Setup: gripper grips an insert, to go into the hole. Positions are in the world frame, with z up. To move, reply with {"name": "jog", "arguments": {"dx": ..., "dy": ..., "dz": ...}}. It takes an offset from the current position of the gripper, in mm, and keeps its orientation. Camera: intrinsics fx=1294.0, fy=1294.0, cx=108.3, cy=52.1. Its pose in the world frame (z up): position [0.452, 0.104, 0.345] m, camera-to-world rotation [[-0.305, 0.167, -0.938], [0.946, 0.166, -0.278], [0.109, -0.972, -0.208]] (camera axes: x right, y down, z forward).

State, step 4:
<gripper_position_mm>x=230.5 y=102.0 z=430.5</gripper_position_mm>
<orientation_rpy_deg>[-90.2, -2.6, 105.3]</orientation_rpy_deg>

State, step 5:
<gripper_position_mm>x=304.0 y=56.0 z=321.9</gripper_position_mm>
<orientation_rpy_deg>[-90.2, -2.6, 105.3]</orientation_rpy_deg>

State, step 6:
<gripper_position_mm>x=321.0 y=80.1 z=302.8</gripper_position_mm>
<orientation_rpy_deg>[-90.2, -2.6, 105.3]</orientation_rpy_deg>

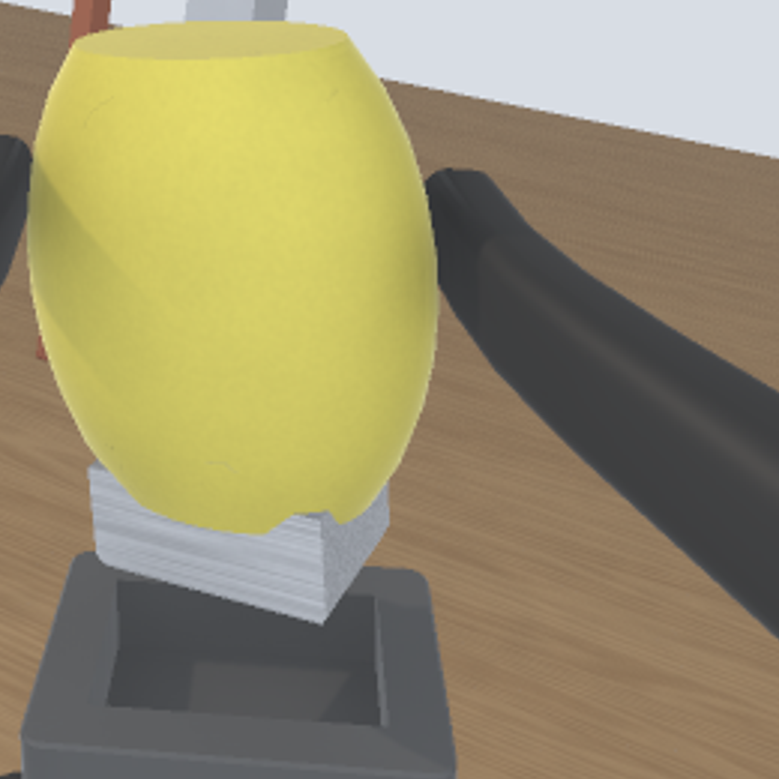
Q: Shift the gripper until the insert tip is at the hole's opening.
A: {"name": "jog", "arguments": {"dx": 1.8, "dy": 1.3, "dz": -10.4}}
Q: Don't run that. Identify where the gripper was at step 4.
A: x=230.5 y=102.0 z=430.5
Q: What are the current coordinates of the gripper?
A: x=321.0 y=80.1 z=302.8
